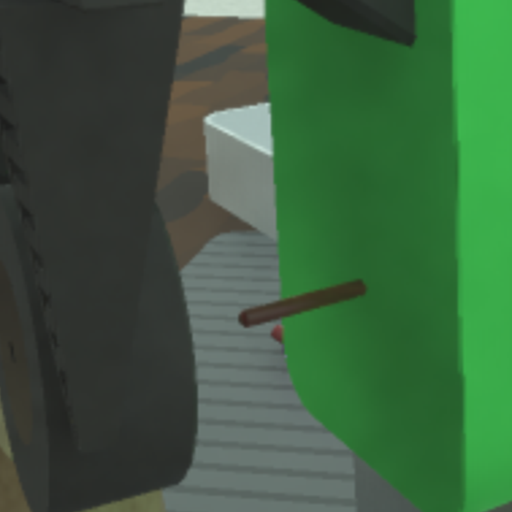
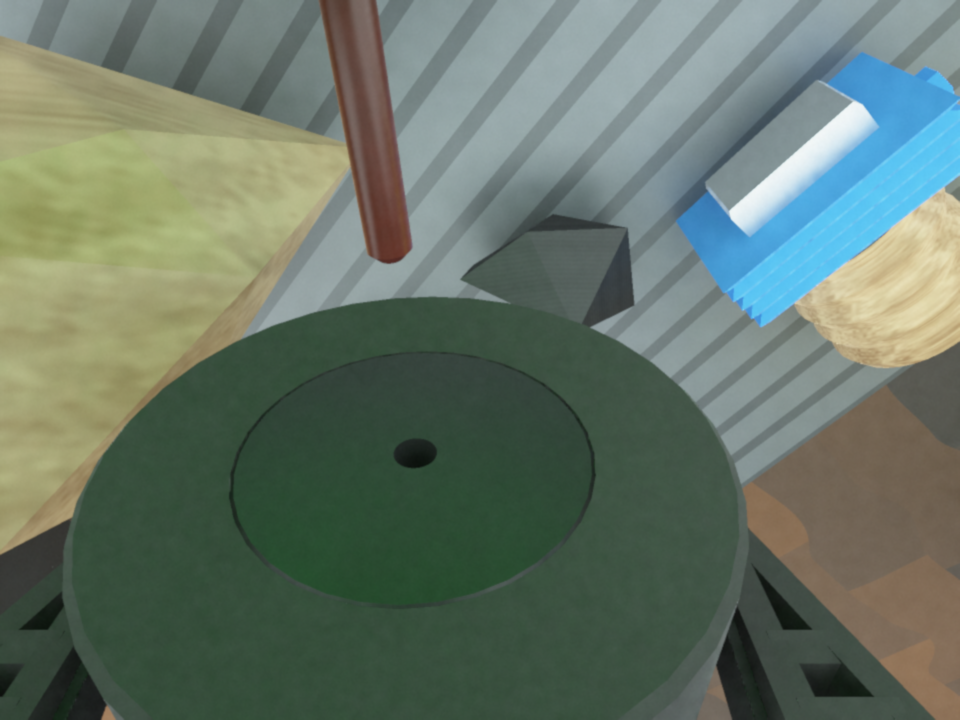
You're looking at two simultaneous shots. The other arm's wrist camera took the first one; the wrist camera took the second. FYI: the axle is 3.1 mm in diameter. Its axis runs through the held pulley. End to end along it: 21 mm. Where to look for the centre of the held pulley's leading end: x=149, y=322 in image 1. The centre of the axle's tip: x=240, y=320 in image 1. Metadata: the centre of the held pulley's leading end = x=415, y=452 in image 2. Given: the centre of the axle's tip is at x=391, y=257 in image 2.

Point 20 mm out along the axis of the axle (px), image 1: x=121, y=352
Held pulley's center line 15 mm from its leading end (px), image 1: x=52, y=343
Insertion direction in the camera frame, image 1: [0.84, -0.14, 0.52]
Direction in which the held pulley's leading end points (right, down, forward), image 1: [0.88, -0.12, 0.46]
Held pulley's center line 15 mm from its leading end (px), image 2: x=424, y=575
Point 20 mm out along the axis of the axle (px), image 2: x=426, y=465
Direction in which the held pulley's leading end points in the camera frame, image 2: [0.00, -0.82, -0.58]
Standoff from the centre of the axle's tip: 15 mm
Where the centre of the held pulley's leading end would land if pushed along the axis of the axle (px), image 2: x=384, y=283
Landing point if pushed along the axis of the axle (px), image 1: x=238, y=299
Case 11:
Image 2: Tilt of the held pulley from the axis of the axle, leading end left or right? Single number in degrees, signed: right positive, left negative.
4
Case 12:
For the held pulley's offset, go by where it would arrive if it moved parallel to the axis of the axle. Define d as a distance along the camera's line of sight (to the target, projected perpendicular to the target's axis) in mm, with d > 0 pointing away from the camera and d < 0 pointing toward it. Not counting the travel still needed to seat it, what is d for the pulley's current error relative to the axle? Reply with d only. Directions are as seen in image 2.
-3
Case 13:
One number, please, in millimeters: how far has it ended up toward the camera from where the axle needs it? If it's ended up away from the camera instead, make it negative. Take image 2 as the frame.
+3 mm
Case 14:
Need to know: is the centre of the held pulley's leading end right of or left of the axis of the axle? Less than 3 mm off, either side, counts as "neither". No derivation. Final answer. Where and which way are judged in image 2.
neither
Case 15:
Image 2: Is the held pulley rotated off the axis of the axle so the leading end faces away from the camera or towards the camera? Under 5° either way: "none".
none
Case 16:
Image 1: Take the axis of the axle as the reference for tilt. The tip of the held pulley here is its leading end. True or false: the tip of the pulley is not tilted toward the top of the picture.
True
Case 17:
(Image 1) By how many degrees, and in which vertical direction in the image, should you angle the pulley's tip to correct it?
3° up
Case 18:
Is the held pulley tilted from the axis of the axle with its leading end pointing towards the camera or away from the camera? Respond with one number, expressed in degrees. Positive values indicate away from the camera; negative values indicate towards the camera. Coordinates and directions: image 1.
-4
